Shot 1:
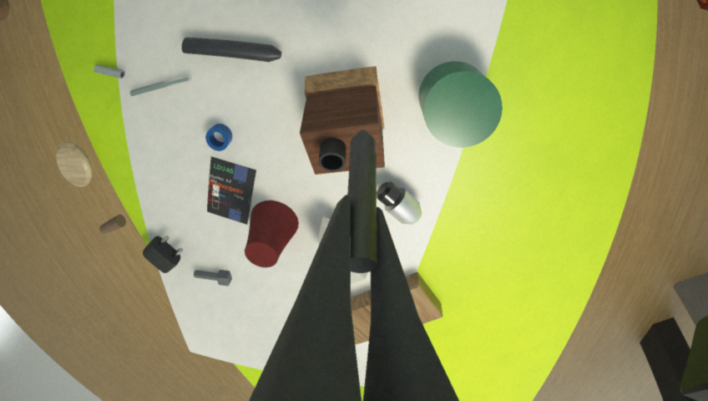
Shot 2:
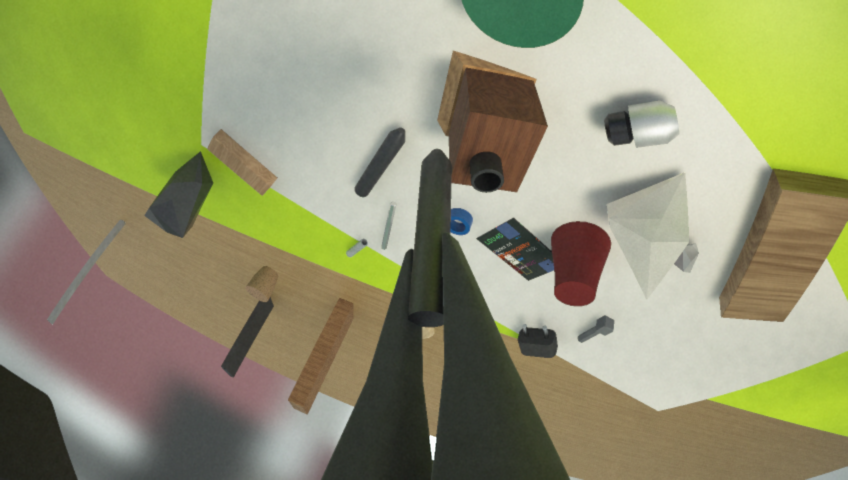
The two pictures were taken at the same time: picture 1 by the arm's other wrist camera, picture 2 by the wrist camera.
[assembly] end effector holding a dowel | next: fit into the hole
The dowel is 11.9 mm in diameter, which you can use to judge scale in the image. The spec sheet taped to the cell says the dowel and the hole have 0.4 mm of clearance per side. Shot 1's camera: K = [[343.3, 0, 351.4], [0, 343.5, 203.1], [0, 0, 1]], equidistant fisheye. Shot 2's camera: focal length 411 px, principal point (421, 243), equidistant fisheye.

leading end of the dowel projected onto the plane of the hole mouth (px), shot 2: (437, 136)
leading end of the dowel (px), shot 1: (363, 133)
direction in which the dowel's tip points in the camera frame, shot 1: [0.04, -0.78, 0.63]
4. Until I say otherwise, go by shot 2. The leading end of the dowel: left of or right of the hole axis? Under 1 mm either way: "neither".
left
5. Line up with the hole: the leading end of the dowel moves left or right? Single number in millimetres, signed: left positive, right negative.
-21.0
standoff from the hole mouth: 10.4 mm
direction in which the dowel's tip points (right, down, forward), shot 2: [0.06, -0.82, 0.57]
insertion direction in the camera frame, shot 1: [0.02, -0.79, 0.61]
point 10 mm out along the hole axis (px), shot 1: (330, 175)
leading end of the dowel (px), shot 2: (437, 153)
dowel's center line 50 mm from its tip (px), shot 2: (431, 258)
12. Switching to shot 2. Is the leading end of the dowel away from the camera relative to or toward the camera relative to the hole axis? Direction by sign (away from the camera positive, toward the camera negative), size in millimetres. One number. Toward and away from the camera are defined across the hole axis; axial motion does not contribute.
-28.8
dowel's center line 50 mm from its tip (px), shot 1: (361, 216)
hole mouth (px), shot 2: (487, 181)
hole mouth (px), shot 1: (331, 162)
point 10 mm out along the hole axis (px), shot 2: (489, 197)
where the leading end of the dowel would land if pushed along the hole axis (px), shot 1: (363, 120)
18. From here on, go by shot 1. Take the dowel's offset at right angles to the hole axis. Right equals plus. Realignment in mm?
-15.9 mm
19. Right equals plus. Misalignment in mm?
15.9 mm
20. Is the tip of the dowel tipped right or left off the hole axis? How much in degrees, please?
right, 1°
